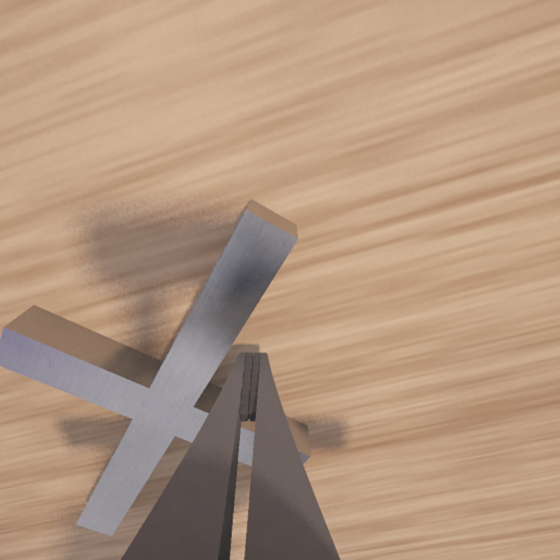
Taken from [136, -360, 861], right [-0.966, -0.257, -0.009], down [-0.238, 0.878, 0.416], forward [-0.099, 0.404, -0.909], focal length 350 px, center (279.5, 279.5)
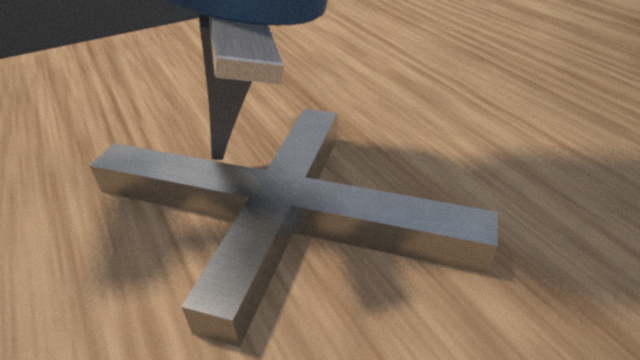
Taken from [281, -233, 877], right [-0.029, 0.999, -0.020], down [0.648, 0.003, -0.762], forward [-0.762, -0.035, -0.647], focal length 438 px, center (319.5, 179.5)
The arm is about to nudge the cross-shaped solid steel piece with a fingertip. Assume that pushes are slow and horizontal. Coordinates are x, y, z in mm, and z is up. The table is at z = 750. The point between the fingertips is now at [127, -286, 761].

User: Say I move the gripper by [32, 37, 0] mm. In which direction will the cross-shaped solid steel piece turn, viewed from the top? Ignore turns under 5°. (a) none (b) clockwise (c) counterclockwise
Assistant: a

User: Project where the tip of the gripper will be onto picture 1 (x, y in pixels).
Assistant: [148, 413]
